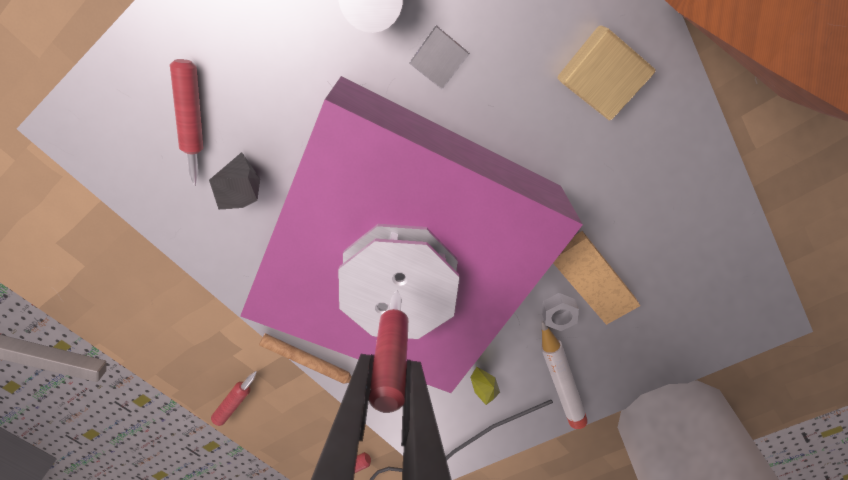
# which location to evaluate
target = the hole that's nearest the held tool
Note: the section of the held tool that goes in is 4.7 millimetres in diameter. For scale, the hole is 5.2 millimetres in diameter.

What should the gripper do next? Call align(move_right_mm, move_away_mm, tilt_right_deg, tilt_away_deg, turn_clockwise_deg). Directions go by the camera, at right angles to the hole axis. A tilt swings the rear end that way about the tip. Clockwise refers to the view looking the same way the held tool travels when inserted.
align(0.7, 3.7, 0, 3, 0)
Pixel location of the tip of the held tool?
(397,290)
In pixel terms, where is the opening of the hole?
(399,278)
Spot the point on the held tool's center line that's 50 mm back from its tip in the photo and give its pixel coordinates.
(389,373)
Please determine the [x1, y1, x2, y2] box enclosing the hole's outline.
[394, 274, 405, 283]
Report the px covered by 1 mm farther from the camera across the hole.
1.8
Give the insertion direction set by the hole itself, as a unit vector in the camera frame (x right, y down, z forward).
[0.02, -0.52, 0.85]
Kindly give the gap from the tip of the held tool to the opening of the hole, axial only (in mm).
13.8 mm
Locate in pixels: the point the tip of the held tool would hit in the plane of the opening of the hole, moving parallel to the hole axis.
(398,272)
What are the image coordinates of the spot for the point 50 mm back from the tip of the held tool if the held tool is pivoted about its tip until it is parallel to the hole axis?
(389,379)
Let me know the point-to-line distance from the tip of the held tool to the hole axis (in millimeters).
3.8 mm
